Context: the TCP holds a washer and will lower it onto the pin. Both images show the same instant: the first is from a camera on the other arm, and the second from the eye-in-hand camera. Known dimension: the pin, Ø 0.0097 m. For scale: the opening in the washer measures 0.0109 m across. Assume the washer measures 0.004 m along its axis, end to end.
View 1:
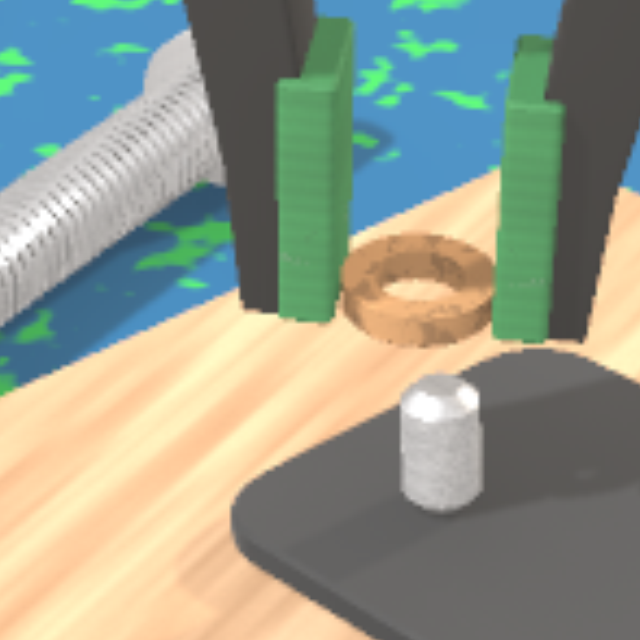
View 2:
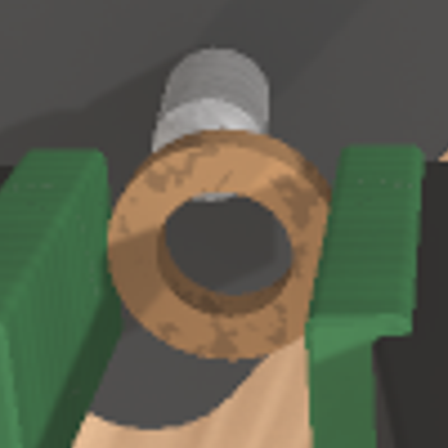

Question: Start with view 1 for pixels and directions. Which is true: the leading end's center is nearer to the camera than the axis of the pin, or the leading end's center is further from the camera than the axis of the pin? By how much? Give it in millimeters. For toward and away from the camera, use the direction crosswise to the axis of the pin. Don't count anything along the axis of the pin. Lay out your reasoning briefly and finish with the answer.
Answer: View 1: leading end at [418, 304], pin at [439, 385]
View 2: leading end at [231, 234], pin at [207, 159]
Let g be the gap along the axis, d the offset away from view 1's camera, and s the offset to the right in view 1
s ≈ -2.1 mm
In view 1 it looks 9.6 mm out along the axis: 0.86 g + 0.51 d = 9.6
In view 2 it looks 5.7 mm out along the axis: 0.42 g + 0.85 d + 0.32 s = 5.7
Solving: g = 9.5 mm, d = 2.8 mm
Answer: further, 2.8 mm
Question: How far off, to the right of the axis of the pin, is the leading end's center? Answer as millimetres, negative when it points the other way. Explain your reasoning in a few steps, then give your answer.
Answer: Leading end at [418, 304], pin at [439, 385]
Gap along the axis ≈ 9.5 mm
Pushed straight on, it lands at [421, 373]
Its miss has a component of 17.3 px to the left
Scale that way ≈ 8.25 px/mm
Offset = 17.3 / 8.25 = 2.1 mm
Answer: -2.1
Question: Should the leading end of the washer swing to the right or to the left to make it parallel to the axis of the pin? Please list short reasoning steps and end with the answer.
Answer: Leading end at [418, 304]
10 mm back along its center line: [421, 232]
If it were straight, that would be at [416, 229]
The difference has a component of 5.5 px to the right
At about 8.54 px/mm, that's 5.5 / 8.54 = 0.6 mm
Its rear end leans asin(0.6 / 10) = 3° that way, so its leading end points to the left
Answer: right
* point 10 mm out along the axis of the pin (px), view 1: [436, 312]
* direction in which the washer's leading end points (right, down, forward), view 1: [-0.04, 0.74, 0.67]
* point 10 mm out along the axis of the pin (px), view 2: [198, 210]
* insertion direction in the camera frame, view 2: [-0.06, -0.42, 0.90]
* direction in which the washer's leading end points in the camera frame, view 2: [0.01, -0.37, 0.93]
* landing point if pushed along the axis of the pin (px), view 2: [237, 185]
